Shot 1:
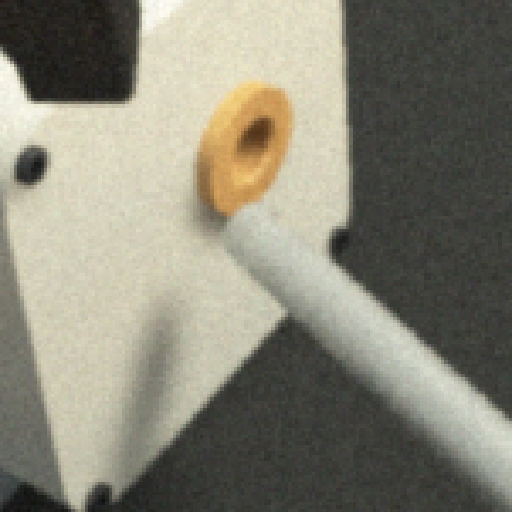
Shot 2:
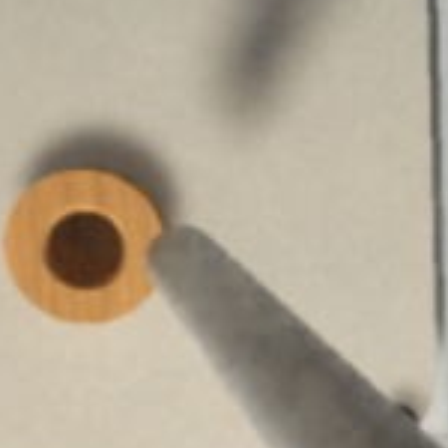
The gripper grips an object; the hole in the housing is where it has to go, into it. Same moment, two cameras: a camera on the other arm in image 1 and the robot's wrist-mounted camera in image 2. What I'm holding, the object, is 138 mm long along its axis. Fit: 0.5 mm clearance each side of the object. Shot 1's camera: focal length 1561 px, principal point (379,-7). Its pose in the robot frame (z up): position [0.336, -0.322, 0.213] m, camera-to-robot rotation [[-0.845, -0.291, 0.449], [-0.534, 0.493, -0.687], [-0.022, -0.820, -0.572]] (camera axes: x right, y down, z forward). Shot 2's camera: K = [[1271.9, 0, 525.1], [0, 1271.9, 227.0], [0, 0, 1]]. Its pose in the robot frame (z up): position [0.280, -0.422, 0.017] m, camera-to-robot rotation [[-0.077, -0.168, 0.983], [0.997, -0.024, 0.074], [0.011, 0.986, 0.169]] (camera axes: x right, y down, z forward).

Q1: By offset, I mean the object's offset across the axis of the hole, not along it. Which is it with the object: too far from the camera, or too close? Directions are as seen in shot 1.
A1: Too close to the camera, 10 mm.
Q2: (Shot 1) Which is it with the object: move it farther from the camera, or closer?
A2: Move it farther from the camera, 10 mm.
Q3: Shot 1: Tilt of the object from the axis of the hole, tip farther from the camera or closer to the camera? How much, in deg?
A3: Farther, 13 degrees
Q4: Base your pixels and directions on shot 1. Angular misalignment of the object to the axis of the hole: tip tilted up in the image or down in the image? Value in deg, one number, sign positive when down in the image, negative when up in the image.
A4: -14
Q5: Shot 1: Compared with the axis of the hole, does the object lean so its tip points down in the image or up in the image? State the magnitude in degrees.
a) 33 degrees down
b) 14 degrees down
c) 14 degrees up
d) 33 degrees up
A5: c
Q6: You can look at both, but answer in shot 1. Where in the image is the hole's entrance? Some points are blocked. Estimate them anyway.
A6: (253,151)
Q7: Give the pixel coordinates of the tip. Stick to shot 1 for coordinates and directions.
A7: (248,228)
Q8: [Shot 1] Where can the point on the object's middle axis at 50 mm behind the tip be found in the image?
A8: (467,433)
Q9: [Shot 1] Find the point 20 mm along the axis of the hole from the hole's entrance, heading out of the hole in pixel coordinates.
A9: (358,194)
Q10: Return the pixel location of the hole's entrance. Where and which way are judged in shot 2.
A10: (84,248)
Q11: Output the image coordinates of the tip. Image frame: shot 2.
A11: (182,260)
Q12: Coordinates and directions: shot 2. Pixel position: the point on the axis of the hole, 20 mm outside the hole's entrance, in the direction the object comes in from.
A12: (41,277)
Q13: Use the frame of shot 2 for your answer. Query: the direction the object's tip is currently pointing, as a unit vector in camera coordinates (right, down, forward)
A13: [-0.40, -0.15, 0.91]
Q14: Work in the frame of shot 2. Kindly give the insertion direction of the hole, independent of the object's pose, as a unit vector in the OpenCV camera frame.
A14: [-0.08, -0.17, 0.98]
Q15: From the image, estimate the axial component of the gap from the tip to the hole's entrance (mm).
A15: 10 mm
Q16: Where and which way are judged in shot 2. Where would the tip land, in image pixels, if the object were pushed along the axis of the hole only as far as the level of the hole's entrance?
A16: (196,246)
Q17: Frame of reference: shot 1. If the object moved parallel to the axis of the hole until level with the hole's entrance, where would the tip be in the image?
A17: (195,205)
